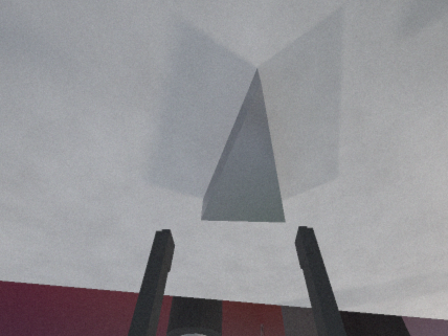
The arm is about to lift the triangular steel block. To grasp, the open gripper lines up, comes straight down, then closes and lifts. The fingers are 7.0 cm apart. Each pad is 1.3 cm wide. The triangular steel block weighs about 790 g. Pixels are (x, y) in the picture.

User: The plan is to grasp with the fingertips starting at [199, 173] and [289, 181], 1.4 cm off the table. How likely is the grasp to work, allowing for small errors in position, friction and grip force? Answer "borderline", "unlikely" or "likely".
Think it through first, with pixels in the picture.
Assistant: Way in: clear.
The fingers overlap it by 1.1 cm from their tips.
Width at the pads: 5.1 cm
Once gripped, the pads press on it about 15° from head-on.
Weight: about 790 g
Center of mass: [246, 176], 0.1 cm horizontally from the middle of where it's gripped
The pads can hold that.
Answer: likely
